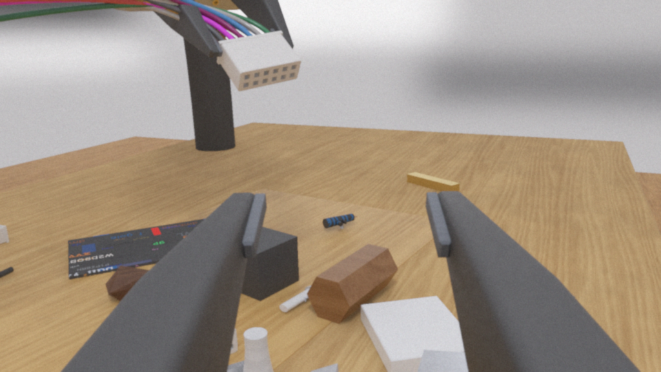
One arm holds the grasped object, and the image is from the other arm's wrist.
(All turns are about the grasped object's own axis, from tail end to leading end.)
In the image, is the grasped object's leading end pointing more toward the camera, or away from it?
Toward

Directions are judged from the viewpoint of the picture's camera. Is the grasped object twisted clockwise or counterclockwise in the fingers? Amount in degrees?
8° counterclockwise

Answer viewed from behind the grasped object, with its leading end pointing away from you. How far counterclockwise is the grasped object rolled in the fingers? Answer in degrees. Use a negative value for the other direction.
-8

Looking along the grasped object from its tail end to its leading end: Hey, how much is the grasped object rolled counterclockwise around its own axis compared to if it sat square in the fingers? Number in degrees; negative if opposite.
-8

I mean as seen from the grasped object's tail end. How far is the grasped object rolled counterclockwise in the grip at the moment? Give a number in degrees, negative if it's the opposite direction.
-8
